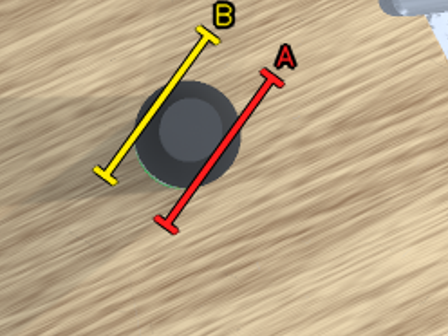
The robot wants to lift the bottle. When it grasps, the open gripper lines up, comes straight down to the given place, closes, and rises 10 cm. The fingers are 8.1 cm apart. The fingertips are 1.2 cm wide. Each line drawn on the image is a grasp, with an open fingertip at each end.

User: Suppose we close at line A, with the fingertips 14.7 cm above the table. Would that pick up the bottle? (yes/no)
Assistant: no
